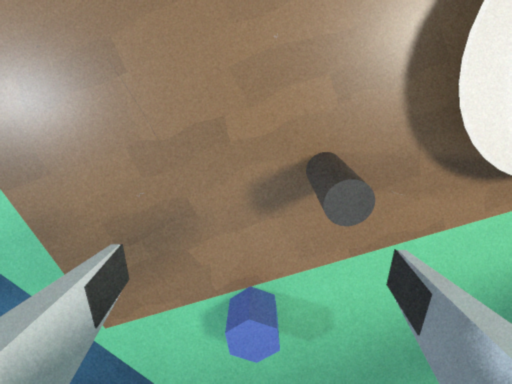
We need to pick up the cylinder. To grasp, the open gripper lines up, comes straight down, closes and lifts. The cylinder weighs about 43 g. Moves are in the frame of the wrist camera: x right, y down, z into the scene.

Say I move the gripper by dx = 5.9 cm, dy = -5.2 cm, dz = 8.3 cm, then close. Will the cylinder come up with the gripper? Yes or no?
No

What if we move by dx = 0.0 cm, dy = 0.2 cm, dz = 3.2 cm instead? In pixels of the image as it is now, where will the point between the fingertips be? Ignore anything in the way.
[257, 251]

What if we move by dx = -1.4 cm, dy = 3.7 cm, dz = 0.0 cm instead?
[217, 367]
